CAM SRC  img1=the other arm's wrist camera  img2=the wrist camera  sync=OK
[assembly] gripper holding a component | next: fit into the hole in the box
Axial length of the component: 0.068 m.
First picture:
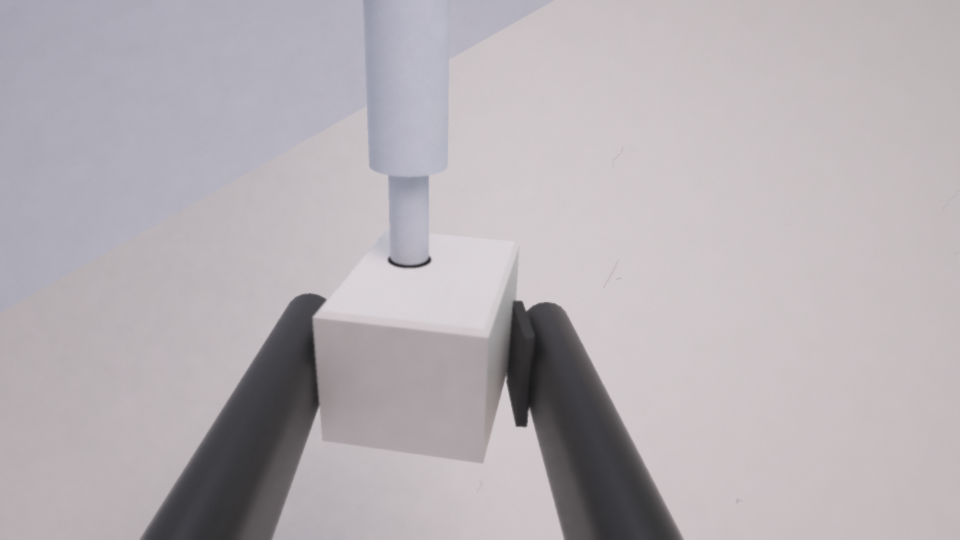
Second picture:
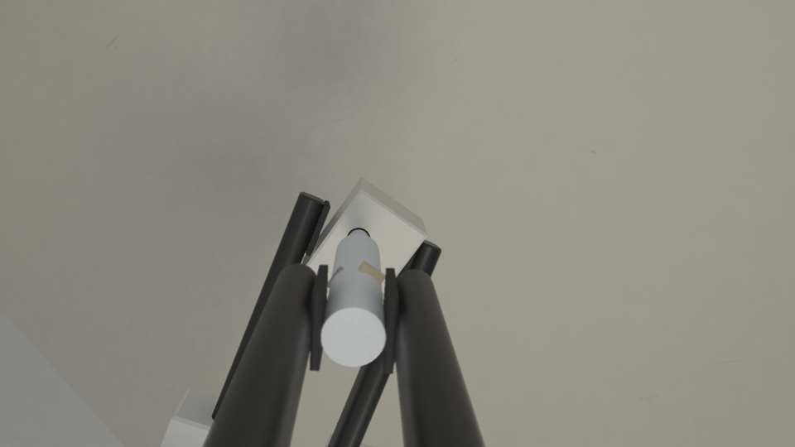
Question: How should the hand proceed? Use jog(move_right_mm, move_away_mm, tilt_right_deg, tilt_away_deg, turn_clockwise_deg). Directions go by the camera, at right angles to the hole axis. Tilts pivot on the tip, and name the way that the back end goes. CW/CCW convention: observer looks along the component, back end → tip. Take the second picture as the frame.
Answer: jog(0.0, 0.0, 0, 0, 0)
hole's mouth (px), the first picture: (409, 259)
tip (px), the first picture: (409, 257)
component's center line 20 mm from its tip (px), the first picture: (408, 135)
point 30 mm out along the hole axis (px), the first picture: (407, 69)
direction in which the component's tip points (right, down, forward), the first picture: [-0.03, 0.91, 0.42]
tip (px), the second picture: (358, 239)
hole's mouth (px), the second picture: (358, 239)
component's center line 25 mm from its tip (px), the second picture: (357, 265)
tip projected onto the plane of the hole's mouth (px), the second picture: (358, 239)
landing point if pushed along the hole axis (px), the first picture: (409, 259)
